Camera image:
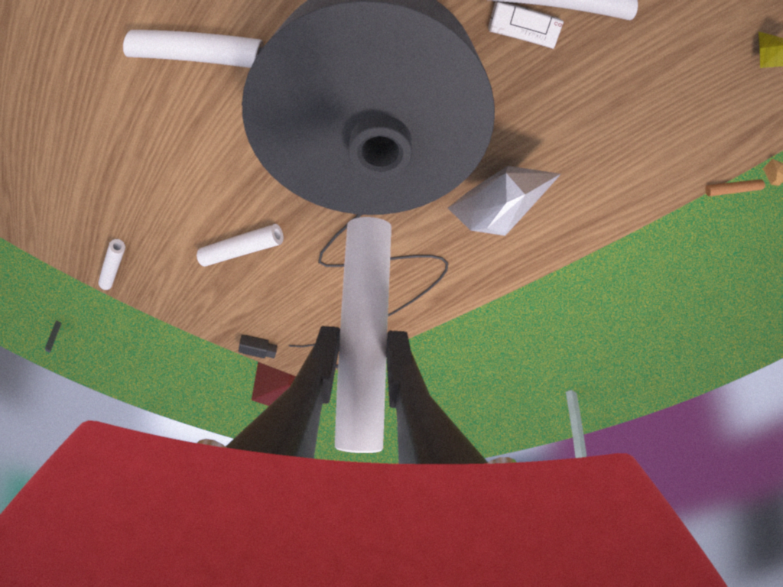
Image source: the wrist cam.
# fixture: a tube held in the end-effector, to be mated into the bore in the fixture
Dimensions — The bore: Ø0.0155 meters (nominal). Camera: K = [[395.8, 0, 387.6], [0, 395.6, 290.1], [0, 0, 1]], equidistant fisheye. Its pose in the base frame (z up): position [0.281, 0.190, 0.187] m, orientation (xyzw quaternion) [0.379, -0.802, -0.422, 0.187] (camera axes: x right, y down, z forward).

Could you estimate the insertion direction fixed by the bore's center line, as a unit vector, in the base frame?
[0.00, 0.00, -1.00]
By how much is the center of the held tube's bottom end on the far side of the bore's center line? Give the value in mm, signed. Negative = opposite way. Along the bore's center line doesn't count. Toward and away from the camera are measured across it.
0
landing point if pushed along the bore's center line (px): x=374, y=153
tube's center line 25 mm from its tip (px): x=365, y=300
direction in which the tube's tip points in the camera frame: [0.04, -0.97, 0.24]
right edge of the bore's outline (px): x=399, y=155
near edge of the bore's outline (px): x=381, y=138
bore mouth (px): x=380, y=154
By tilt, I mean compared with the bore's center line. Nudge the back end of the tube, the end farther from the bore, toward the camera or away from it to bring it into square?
Toward the camera
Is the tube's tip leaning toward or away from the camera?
It's leaning toward the camera.
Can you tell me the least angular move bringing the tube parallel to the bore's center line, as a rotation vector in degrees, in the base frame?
[14, 15, 0]
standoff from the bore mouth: 42 mm
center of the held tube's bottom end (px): x=369, y=226
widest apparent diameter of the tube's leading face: 44 px
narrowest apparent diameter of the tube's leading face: 17 px
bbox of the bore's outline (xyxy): [361, 138, 399, 168]
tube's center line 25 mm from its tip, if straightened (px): x=365, y=287
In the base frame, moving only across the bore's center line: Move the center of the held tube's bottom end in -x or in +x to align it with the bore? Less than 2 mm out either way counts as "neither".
neither
